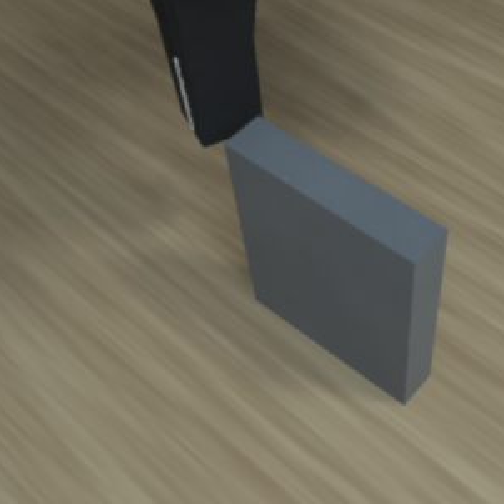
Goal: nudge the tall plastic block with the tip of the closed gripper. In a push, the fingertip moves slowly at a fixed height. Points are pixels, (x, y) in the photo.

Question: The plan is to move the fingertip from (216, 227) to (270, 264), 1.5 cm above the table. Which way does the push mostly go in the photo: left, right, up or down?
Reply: right

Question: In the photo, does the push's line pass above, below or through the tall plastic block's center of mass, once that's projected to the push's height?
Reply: Through it

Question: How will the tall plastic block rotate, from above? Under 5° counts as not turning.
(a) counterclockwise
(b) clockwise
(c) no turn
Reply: c
